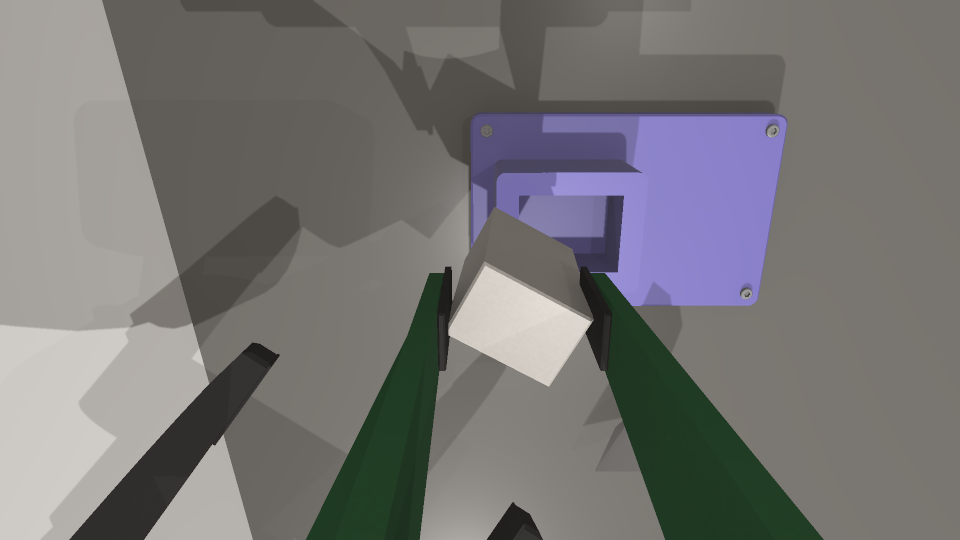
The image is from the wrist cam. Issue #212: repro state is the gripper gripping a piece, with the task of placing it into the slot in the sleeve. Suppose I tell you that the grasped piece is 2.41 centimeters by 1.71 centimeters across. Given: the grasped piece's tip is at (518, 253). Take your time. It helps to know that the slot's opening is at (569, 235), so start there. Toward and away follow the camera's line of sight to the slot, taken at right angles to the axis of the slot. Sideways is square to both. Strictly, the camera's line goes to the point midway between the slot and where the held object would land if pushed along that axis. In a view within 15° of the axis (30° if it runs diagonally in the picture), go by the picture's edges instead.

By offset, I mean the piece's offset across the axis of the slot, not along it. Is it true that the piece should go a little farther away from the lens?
Yes

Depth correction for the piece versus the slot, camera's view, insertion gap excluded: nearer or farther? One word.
farther

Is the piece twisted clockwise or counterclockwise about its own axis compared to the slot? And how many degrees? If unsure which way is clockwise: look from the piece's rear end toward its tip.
28 degrees clockwise

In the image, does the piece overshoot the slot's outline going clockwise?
Yes.

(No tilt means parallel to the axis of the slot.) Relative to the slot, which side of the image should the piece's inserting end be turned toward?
Left

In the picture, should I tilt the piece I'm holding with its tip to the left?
Yes

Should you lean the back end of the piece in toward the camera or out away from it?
away

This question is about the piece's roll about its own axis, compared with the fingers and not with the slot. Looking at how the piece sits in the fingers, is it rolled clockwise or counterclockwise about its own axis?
clockwise
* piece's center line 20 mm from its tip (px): (518, 278)
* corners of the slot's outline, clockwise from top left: (519, 195), (624, 195), (617, 272), (517, 272)
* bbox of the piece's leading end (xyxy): [467, 208, 569, 296]
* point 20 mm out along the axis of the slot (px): (580, 254)
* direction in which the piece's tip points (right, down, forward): [0.06, -0.32, 0.95]
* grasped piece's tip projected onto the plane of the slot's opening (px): (513, 231)
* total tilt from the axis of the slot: 4 degrees
